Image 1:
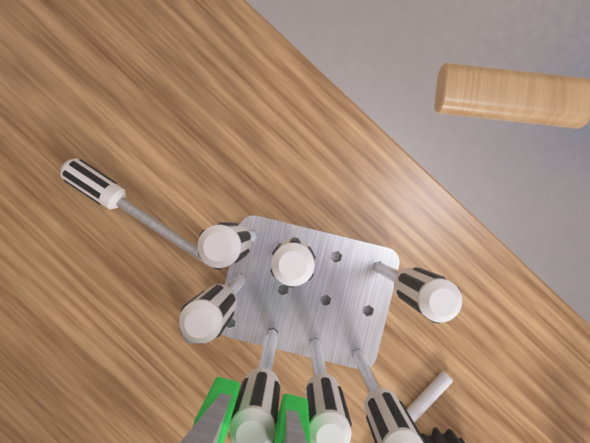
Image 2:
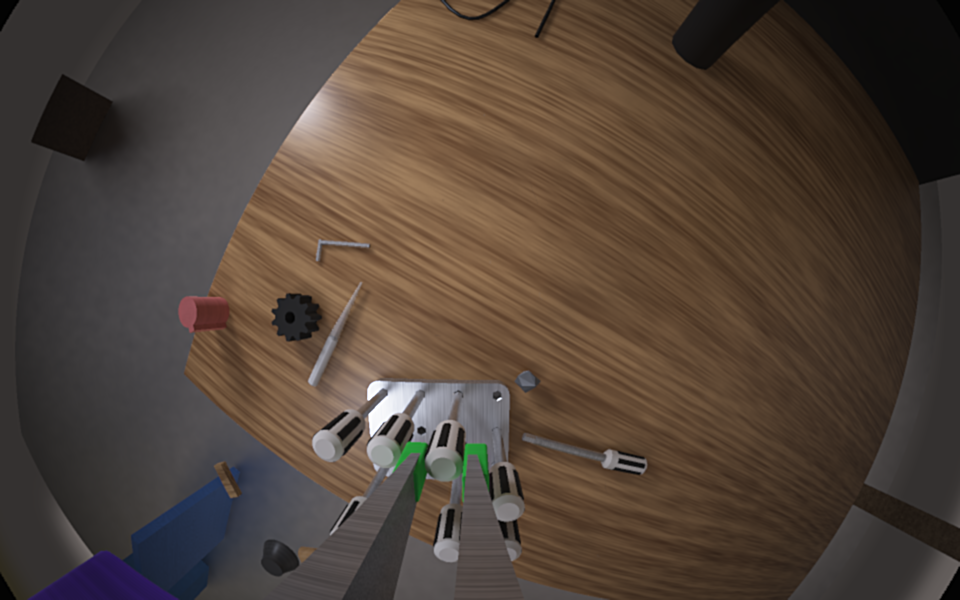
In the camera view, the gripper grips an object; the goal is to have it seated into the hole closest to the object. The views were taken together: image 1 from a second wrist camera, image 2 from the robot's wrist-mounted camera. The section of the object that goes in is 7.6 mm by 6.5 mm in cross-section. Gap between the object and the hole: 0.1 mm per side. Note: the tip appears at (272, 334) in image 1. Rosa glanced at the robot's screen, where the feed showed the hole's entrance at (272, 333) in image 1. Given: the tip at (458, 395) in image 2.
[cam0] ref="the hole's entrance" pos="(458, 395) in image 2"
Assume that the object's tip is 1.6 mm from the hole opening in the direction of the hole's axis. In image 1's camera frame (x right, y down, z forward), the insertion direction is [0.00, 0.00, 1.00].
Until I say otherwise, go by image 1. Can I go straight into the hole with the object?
Yes. It's lined up and straight, so guide it straight in.
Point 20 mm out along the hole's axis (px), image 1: (270, 342)
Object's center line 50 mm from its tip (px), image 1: (266, 361)
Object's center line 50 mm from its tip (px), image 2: (454, 416)
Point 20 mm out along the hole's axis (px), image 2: (456, 402)
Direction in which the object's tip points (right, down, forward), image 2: [0.00, 0.00, 1.00]
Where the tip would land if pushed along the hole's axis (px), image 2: (458, 395)
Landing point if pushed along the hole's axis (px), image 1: (272, 333)
